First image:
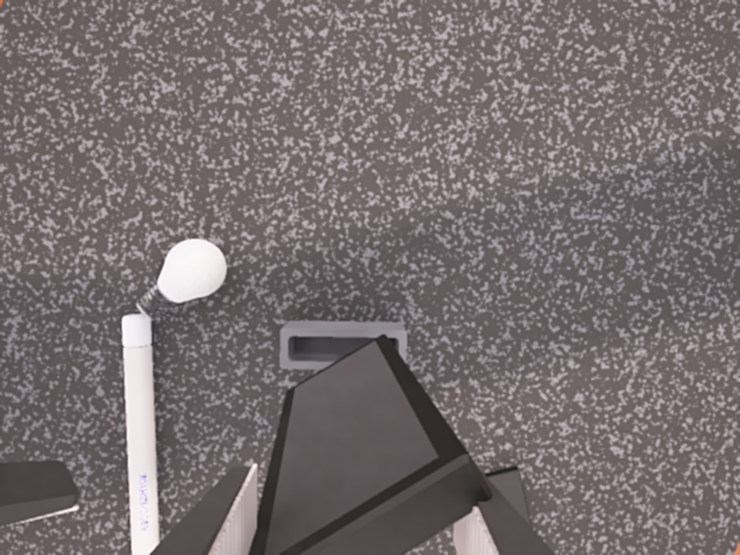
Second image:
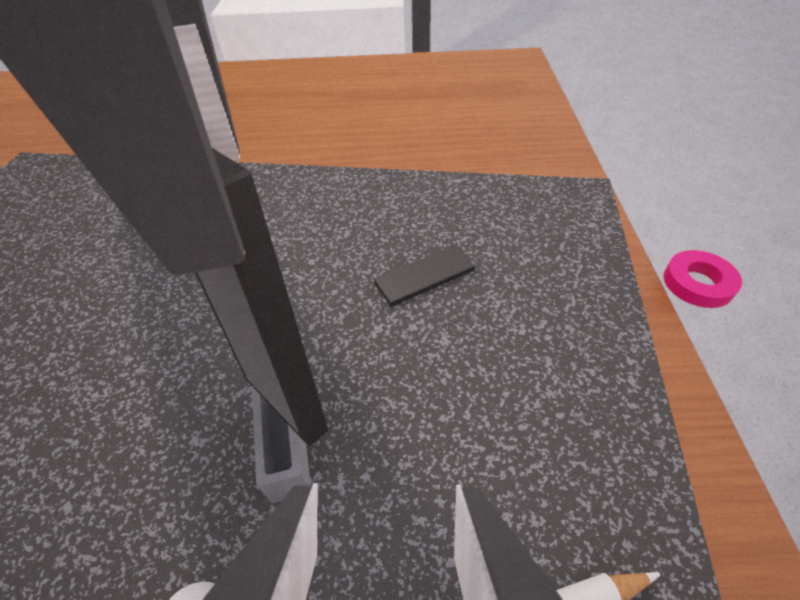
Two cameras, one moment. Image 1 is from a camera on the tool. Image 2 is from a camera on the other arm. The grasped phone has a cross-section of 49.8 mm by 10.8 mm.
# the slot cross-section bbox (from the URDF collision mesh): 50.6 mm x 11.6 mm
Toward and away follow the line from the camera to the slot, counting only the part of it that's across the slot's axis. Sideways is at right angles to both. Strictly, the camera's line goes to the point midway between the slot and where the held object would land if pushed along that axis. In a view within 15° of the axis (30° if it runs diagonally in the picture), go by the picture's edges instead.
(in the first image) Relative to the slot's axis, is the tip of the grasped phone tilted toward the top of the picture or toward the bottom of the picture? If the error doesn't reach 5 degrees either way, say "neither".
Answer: neither
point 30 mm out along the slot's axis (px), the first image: (340, 365)
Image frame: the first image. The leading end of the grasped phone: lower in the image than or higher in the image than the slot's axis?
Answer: lower
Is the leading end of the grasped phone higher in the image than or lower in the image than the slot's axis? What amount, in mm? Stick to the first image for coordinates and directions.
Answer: 7 mm lower
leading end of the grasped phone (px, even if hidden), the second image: (285, 403)
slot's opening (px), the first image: (343, 349)
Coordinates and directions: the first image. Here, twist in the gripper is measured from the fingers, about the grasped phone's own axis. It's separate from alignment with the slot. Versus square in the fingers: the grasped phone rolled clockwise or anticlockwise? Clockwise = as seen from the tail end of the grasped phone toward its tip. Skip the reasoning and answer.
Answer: anticlockwise
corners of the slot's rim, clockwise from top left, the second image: (258, 375), (282, 369), (292, 468), (264, 475)
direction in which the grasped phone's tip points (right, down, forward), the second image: [0.05, 0.71, 0.70]
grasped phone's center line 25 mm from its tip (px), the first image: (344, 389)
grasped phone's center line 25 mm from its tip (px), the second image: (271, 369)
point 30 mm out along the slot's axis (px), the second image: (256, 384)
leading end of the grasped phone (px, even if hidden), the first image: (341, 371)
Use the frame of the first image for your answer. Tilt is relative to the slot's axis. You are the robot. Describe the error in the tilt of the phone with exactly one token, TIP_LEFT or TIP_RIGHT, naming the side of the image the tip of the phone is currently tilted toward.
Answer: TIP_LEFT
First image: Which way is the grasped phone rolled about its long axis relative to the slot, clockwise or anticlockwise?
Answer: anticlockwise
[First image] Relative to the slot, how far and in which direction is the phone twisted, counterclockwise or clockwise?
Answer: It's twisted 31° counterclockwise.
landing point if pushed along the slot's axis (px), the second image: (290, 415)
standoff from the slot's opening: 11 mm
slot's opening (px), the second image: (274, 418)
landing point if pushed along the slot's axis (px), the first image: (342, 365)
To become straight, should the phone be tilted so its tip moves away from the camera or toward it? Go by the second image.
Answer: It should be tilted so its tip moves away from the camera.
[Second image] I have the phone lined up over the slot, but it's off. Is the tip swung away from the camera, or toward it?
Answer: Toward the camera.
